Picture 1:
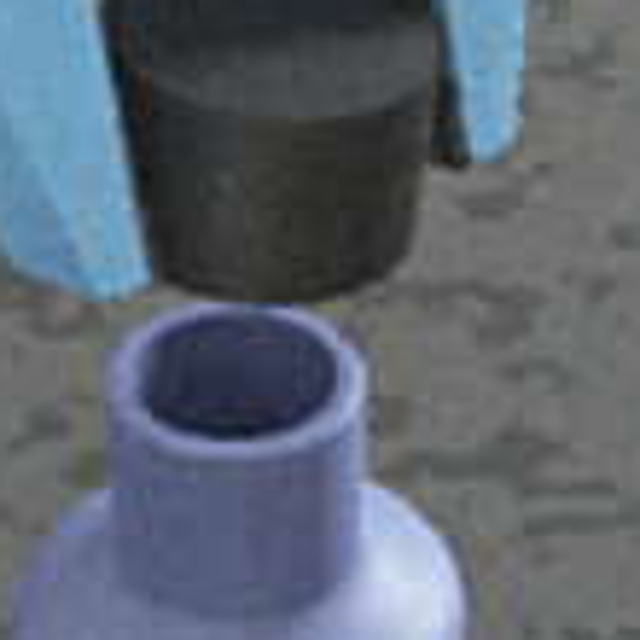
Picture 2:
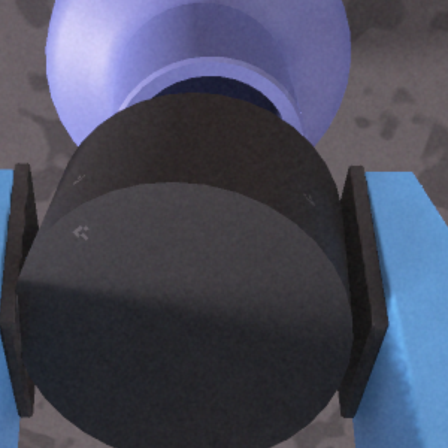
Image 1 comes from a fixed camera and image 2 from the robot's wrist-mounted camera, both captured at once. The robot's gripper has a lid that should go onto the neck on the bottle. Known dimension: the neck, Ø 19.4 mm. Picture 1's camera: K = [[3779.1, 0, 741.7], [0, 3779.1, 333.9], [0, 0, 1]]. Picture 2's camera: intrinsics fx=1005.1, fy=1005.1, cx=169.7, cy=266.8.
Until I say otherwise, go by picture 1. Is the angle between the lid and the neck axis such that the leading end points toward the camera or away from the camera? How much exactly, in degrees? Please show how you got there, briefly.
Leading end at [250, 215]
10 mm back along its center line: [263, 100]
If it were straight, that would be at [249, 103]
The difference has a component of 4.3 px away from the camera
At about 7.91 px/mm, that's 4.3 / 7.91 = 0.5 mm
Its back end leans asin(0.5 / 10) = 3° that way, so its leading end points toward the camera
=> toward, 3 degrees
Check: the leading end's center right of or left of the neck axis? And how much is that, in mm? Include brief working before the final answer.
Leading end at [250, 215], neck at [234, 375]
Gap along the axis ≈ 14.5 mm
Pushed straight on, it lands at [253, 368]
Its miss has a component of 18.5 px right
Scale that way ≈ 13.26 px/mm
Offset = 18.5 / 13.26 = 1.4 mm
=> right, 1.4 mm
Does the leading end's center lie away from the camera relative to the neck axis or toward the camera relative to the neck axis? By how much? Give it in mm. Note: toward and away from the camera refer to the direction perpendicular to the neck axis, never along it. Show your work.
Picture 1: leading end at [250, 215], neck at [234, 375]
Picture 2: leading end at [197, 226], neck at [208, 153]
Let g be the gap along the axis, d the offset away from picture 1's camera, and s the offset to the right in picture 1
s ≈ 1.4 mm
In picture 1 it looks 11.8 mm out along the axis: 0.78 g + 0.63 d = 11.8
In picture 2 it looks -1.6 mm across the axis (right is positive): -0.63 d - 0.77 s = -1.6
Solving: g = 14.5 mm, d = 0.8 mm
=> away, 0.8 mm
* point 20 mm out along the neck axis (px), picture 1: [230, 161]
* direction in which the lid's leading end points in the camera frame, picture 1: [-0.16, 0.82, 0.56]
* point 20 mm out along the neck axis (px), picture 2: [220, 261]
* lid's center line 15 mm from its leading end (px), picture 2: [181, 326]
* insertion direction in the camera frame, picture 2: [-0.02, -0.53, 0.85]
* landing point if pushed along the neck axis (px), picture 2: [191, 152]
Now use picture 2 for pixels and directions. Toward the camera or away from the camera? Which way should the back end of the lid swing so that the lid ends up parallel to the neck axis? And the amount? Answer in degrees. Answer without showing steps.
away, 1 degree
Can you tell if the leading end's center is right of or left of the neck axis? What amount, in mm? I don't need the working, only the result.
left, 1.6 mm
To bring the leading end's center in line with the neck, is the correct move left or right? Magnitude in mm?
right, 1.6 mm
